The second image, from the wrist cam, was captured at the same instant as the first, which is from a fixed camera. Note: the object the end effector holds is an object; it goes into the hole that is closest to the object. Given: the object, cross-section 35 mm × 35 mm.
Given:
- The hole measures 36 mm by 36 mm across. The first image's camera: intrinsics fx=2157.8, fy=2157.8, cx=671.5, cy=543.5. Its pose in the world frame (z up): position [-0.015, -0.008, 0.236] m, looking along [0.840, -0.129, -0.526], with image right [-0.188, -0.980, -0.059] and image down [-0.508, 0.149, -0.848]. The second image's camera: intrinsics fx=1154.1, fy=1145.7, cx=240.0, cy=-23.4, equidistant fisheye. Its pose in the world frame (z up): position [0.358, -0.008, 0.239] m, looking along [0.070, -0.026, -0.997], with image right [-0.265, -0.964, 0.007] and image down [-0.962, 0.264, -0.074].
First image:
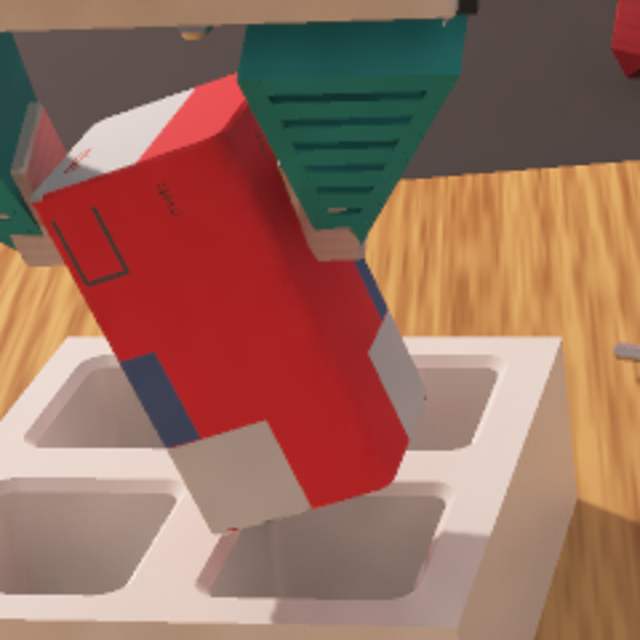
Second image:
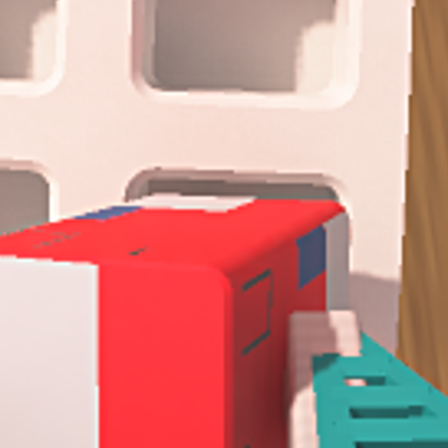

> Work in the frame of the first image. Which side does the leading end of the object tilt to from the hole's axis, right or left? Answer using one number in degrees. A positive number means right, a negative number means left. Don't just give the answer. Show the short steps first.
Leading end at (323, 463)
50 mm back along its center line: (194, 208)
If it were straight, that would be at (278, 195)
The difference has a component of 85.9 px left
At about 6.24 px/mm, that's 85.9 / 6.24 = 13.8 mm
Its rear end leans asin(13.8 / 50) = 16° that way, so its leading end points right
Answer: 16
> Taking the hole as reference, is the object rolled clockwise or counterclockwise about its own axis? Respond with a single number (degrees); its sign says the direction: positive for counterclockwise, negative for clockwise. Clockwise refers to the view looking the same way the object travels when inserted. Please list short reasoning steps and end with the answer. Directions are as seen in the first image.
Across its leading end, its midline runs from (238, 488) to (410, 438)
Matched to the hole, that would run from (239, 486) to (410, 439)
So it's rolled about 2° counterclockwise
Answer: 2
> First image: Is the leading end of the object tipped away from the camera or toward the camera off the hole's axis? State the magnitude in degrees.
Toward, 6°
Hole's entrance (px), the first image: (329, 537)
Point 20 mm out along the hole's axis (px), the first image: (312, 439)
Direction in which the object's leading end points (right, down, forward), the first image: [0.35, 0.81, 0.47]
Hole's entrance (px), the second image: (235, 282)
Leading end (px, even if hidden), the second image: (243, 303)
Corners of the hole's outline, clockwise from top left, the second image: (136, 177), (342, 186), (332, 382), (129, 374)
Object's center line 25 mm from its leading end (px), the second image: (193, 335)
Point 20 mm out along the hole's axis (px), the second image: (235, 306)
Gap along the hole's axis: 15.3 mm
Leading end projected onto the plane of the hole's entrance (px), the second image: (242, 285)
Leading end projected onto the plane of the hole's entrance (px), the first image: (335, 538)
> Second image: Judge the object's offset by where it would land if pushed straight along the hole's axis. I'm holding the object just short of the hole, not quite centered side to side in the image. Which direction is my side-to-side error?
Rightward.
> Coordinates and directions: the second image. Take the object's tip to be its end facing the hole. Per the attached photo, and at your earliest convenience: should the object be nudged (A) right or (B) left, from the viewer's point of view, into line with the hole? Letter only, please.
B
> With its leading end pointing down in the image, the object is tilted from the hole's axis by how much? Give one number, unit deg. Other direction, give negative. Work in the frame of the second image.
1
